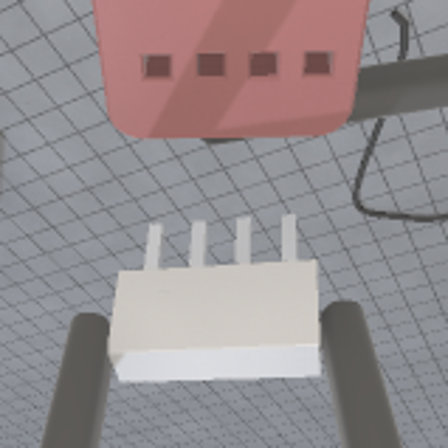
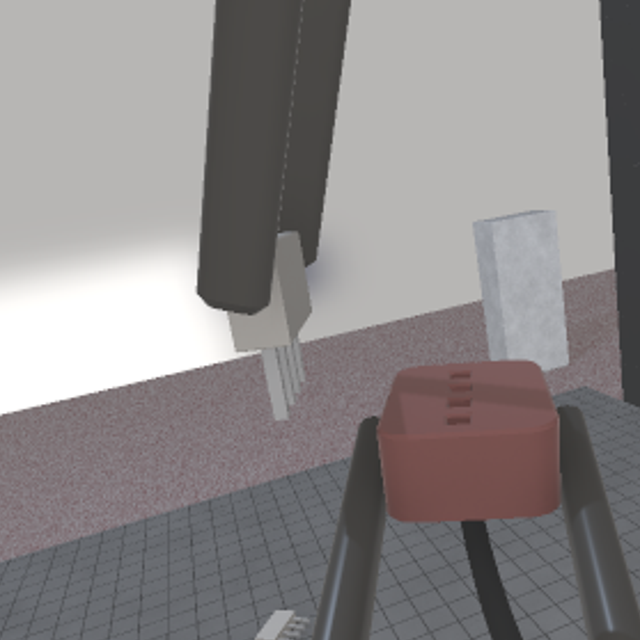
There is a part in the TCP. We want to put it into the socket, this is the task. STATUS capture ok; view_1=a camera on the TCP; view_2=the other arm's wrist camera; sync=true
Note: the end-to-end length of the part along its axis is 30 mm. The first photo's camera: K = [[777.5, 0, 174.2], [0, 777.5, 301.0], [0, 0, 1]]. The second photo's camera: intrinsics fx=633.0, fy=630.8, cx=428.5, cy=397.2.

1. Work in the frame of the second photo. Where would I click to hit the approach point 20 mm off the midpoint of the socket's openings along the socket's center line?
[451, 288]

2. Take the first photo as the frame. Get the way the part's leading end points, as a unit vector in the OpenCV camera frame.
[0.08, -0.79, 0.60]

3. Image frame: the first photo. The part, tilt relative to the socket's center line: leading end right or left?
right

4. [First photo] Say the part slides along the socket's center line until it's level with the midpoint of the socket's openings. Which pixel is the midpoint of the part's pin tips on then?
[222, 221]

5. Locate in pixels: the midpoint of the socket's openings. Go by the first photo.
[237, 66]

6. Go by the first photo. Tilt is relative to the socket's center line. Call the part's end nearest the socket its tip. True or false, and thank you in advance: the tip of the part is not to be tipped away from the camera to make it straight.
False

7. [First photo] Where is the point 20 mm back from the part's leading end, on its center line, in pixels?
[217, 312]

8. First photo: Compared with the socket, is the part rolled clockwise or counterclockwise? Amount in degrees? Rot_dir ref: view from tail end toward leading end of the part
8° counterclockwise

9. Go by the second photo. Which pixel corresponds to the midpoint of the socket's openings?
[459, 394]

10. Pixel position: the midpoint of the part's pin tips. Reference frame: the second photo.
[292, 397]

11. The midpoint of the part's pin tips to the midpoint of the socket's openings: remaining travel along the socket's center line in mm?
0.8 mm

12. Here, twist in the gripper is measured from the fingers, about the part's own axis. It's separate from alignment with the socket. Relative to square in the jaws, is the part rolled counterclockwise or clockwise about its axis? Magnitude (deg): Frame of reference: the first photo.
5° counterclockwise

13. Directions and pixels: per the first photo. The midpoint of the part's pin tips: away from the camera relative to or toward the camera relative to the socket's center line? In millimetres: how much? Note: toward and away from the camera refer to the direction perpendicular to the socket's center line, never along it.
32.3 mm away

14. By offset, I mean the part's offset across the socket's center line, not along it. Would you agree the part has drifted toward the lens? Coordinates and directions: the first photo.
No

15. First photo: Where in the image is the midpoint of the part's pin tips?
[222, 224]

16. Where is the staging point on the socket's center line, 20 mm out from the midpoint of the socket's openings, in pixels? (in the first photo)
[239, 154]

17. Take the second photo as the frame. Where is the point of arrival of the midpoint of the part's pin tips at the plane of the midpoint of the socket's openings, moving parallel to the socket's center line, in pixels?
[292, 401]

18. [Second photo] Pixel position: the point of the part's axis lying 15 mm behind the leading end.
[277, 321]

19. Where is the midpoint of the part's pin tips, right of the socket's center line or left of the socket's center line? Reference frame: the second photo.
left

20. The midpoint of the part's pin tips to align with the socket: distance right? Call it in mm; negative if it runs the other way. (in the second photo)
31.4
